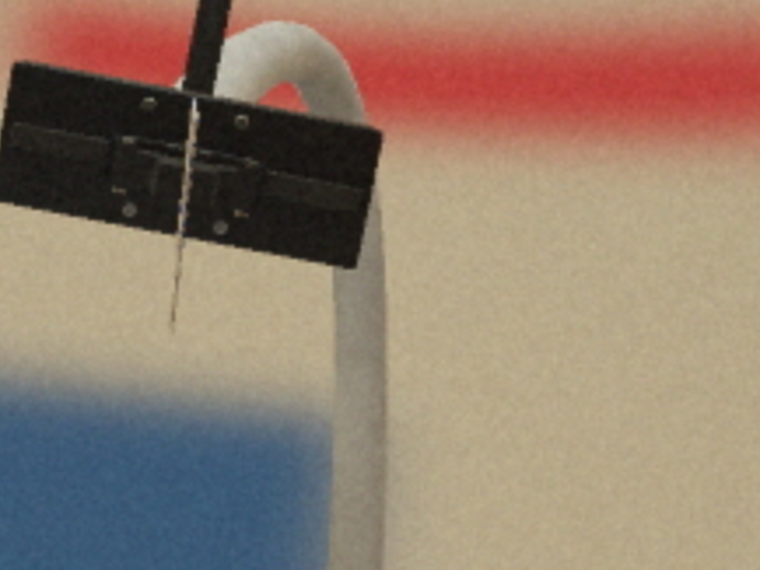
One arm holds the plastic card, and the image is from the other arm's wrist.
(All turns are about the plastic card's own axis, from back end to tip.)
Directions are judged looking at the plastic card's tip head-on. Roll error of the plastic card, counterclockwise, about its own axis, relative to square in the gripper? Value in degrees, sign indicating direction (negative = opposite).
4
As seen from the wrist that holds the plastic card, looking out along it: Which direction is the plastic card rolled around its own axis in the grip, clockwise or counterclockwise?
Clockwise
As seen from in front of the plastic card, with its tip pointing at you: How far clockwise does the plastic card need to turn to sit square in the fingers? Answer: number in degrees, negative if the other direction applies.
4
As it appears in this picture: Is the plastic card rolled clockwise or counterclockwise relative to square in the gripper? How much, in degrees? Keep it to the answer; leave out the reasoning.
Counterclockwise, 4°
